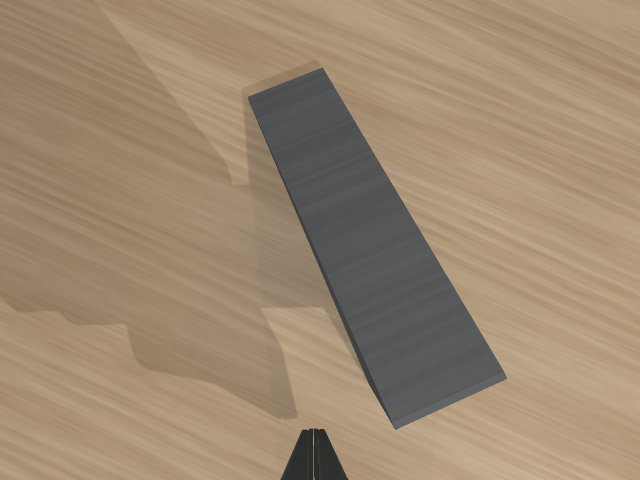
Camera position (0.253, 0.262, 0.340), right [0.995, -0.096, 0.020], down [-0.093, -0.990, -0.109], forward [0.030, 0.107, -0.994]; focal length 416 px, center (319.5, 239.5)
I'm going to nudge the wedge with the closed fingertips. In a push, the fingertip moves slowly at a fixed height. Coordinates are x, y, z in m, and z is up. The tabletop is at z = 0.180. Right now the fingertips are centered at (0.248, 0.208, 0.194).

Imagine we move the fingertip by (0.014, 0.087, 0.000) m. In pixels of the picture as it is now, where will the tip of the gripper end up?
(328, 192)

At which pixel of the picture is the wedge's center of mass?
(369, 261)

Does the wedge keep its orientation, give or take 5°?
No
